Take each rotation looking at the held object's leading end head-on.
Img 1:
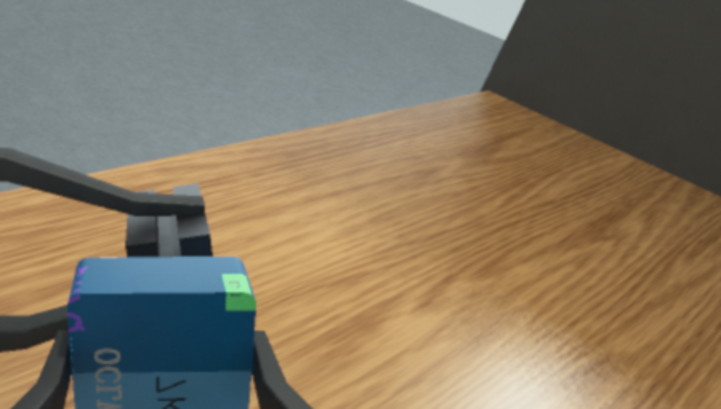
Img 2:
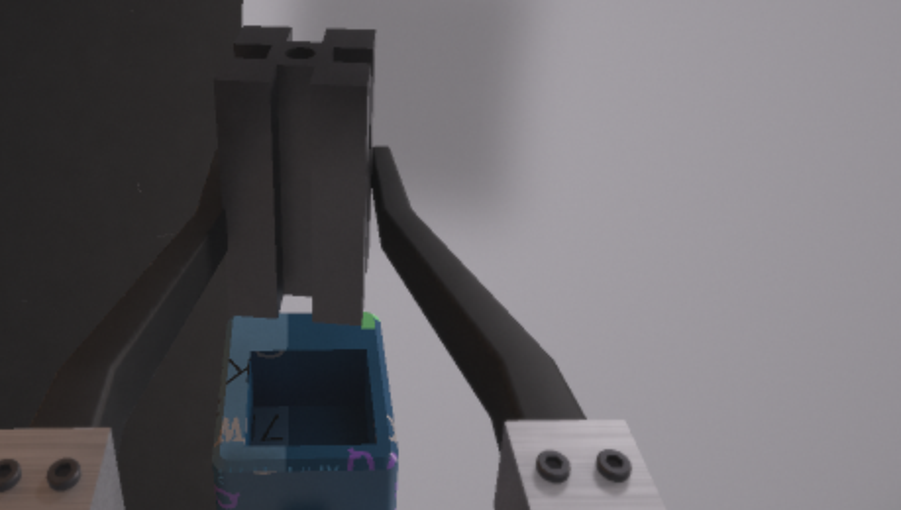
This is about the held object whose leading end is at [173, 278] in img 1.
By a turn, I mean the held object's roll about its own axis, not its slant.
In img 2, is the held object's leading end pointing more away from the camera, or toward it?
Away

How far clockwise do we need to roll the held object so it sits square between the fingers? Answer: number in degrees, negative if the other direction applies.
8
